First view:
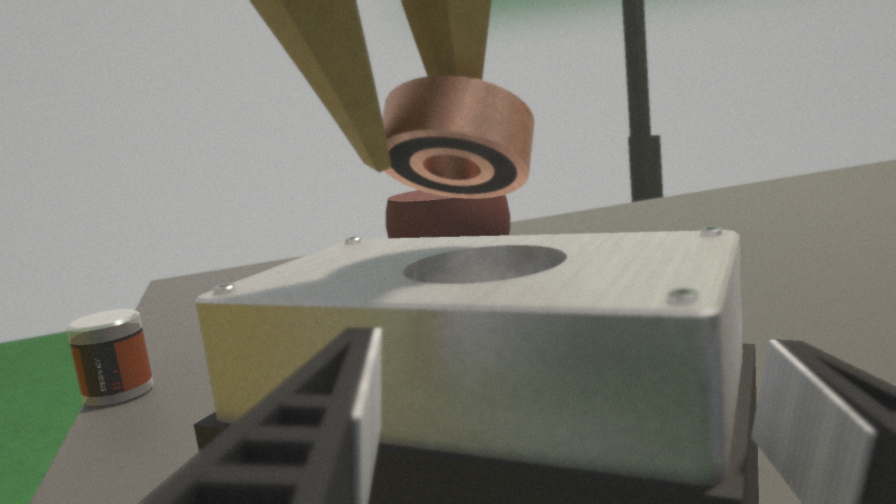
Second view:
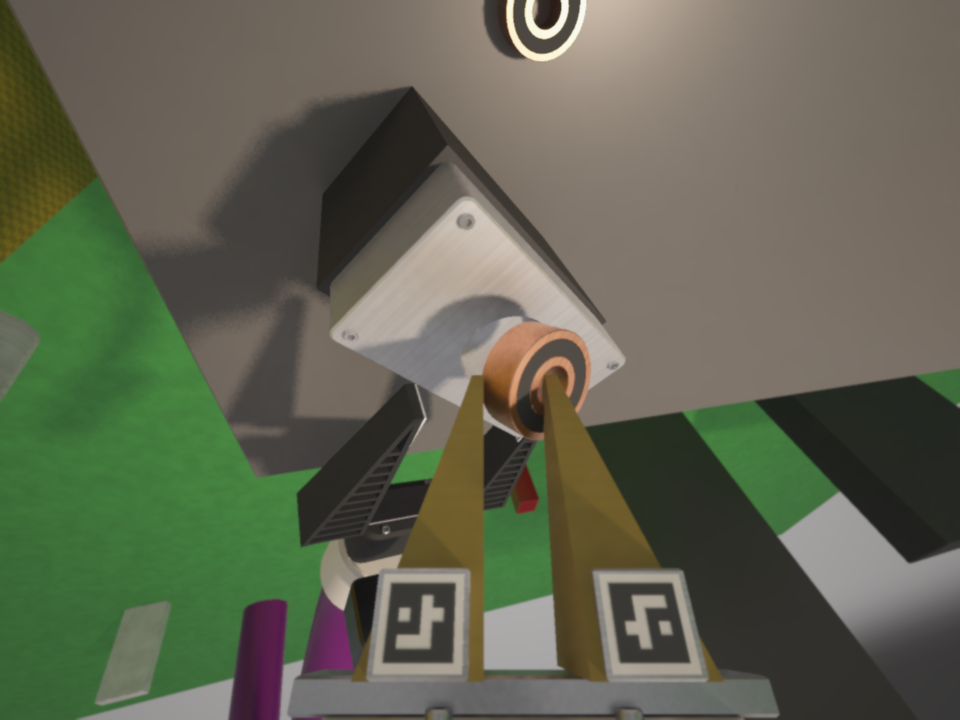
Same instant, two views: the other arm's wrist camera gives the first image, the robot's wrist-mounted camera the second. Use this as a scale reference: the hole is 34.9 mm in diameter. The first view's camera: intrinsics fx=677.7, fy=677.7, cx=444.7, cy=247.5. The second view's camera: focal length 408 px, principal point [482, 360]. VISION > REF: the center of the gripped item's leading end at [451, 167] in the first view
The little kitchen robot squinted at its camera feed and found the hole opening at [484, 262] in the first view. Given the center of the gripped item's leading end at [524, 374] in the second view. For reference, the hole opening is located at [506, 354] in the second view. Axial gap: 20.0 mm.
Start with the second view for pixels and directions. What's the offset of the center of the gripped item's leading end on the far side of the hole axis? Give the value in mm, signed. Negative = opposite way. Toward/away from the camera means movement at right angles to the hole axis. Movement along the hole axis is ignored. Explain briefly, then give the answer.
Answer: The second view: leading end at [524, 374], hole at [506, 354]
The first view: leading end at [451, 167], hole at [484, 262]
Let g be the gap along the axis, d the offset away from the second view's camera, and s the offset to the right in the second view
s ≈ 2.6 mm
In the second view it looks 7.9 mm out along the axis: 0.73 g + 0.69 d - 0.01 s = 7.9
In the first view it looks 21.4 mm out along the axis: 0.98 g - 0.15 d + 0.15 s = 21.4
Solving: g = 20.0 mm, d = -9.6 mm
=> -9.6
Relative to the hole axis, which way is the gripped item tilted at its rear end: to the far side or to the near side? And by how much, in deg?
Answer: near side, 13°
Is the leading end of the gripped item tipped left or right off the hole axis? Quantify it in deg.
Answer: left, 30°
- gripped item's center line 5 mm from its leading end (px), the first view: [454, 147]
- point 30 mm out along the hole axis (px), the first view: [469, 119]
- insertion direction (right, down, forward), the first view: [0.11, 0.98, 0.19]
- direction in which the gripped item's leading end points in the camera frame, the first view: [-0.13, 0.94, -0.31]
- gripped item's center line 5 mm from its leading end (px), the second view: [535, 379]
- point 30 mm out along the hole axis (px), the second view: [534, 417]
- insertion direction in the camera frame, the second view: [-0.25, -0.68, 0.69]
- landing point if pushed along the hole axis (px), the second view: [506, 334]
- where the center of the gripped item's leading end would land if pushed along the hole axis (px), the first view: [461, 256]
